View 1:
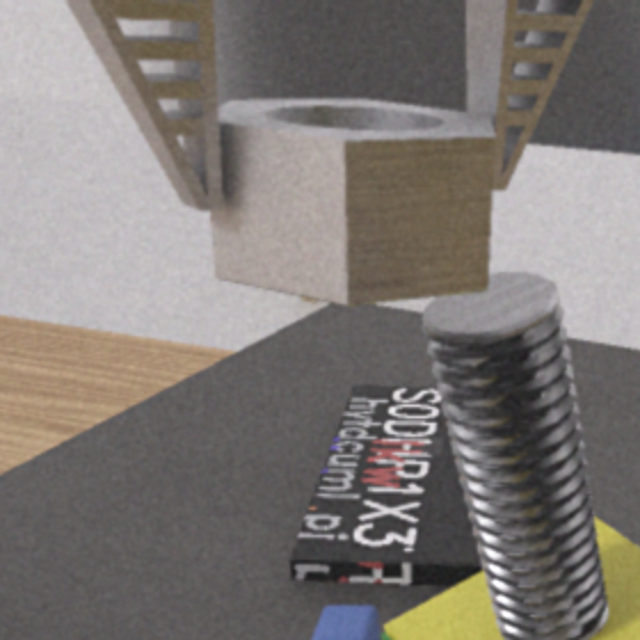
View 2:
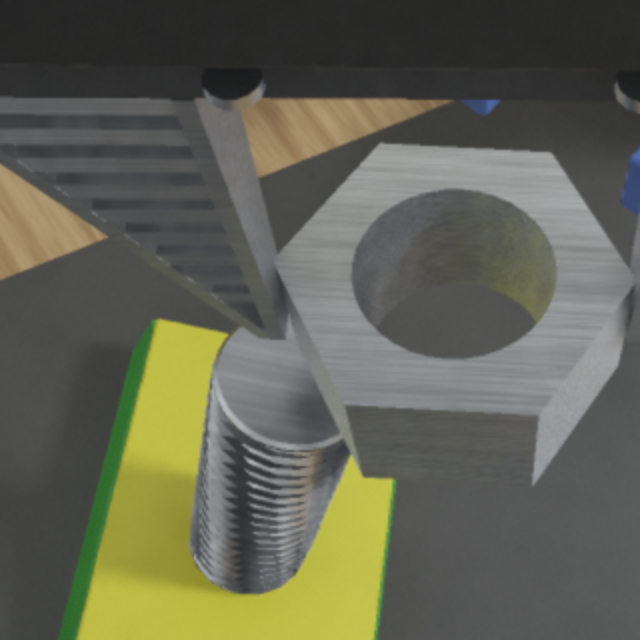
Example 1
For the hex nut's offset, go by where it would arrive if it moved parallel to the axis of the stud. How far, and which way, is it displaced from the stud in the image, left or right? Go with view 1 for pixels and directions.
18.9 mm left
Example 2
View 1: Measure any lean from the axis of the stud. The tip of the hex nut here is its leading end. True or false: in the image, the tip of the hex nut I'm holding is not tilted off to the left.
False
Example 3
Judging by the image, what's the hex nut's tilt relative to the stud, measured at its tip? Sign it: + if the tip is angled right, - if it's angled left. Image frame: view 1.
-15°
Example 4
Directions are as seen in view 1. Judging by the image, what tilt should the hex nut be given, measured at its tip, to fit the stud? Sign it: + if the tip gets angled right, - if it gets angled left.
15°
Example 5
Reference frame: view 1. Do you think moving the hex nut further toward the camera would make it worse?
Yes
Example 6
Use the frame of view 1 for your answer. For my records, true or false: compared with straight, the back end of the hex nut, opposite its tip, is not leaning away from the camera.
False
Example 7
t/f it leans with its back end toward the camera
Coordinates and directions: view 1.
false
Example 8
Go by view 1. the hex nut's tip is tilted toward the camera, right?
yes
